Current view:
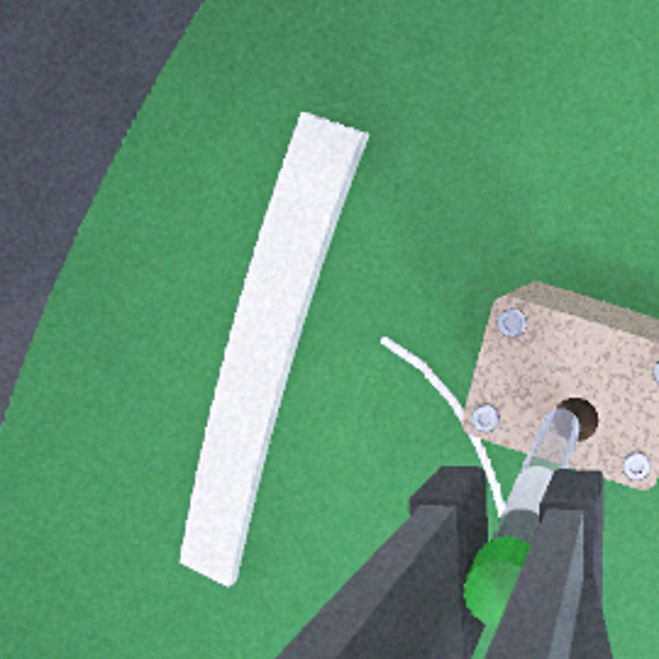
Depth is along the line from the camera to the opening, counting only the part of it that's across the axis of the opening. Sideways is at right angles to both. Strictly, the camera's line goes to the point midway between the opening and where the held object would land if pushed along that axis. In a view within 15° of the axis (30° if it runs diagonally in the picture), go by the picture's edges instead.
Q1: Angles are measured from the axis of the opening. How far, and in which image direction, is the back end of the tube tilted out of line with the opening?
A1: 3° to the right

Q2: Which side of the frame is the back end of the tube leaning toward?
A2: Right

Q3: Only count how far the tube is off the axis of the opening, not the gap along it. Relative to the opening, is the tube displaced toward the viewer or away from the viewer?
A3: Away from the viewer

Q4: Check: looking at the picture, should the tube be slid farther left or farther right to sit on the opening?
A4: Farther right

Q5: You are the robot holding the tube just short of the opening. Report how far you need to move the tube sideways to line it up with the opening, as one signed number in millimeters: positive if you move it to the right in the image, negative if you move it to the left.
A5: +2.3 mm

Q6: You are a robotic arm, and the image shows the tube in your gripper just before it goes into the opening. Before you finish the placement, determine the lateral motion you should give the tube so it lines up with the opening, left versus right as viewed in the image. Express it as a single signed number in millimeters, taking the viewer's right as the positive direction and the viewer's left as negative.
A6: +2.3 mm
